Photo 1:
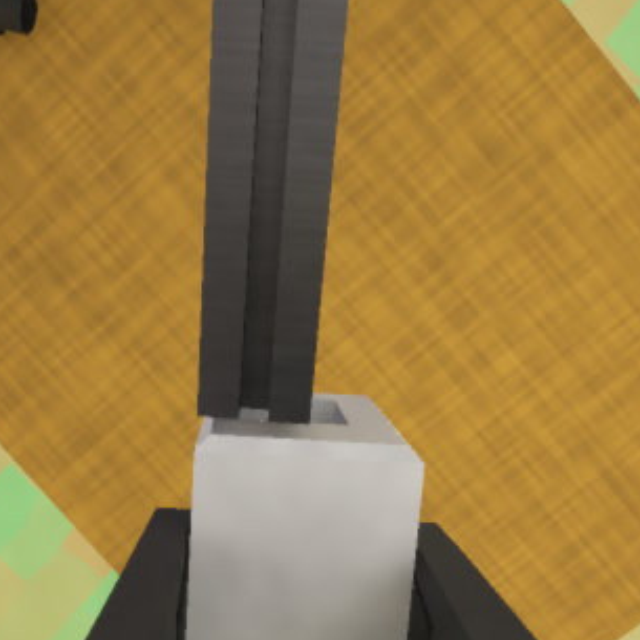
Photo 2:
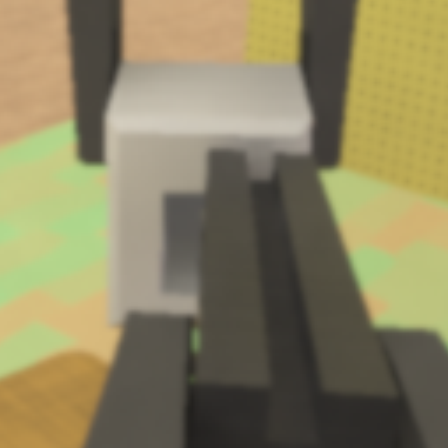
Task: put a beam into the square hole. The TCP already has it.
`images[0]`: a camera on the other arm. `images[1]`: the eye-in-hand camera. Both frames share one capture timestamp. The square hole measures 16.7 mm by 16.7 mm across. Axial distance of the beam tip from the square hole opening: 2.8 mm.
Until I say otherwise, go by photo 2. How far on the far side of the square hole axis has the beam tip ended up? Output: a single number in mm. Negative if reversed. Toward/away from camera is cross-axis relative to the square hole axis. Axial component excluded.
-8.0
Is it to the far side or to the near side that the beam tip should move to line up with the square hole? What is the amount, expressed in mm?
8.0 mm to the far side
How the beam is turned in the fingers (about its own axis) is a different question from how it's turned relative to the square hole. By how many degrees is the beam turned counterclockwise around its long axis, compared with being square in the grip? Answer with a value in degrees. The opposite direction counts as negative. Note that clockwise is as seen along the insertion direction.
0
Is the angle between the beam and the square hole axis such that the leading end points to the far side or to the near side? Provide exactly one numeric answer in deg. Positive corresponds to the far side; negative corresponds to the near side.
8
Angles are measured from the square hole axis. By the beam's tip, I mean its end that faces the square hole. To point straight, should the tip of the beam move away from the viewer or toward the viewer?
toward
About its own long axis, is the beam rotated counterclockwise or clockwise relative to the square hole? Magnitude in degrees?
3° clockwise
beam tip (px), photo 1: (255, 400)
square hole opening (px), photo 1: (288, 408)
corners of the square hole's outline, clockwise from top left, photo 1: (236, 394), (334, 399), (349, 425), (233, 418)
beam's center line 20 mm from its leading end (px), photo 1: (264, 261)
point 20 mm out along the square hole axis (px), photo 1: (296, 280)
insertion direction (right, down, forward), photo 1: [-0.05, 0.99, 0.16]
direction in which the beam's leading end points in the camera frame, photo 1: [-0.06, 0.95, 0.29]
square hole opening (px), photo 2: (217, 245)
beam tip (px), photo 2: (256, 202)
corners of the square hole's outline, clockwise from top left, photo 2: (161, 191), (276, 194), (272, 297), (161, 294)
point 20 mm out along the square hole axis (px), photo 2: (217, 313)
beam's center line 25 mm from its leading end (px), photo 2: (263, 258)
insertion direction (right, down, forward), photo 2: [0.03, -0.28, 0.96]
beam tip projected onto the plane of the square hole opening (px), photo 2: (255, 194)
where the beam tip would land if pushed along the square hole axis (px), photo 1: (254, 419)
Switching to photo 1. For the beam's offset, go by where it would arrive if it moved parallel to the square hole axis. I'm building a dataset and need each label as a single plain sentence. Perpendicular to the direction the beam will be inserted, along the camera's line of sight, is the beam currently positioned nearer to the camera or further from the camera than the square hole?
It is positioned nearer to the camera.
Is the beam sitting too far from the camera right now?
No
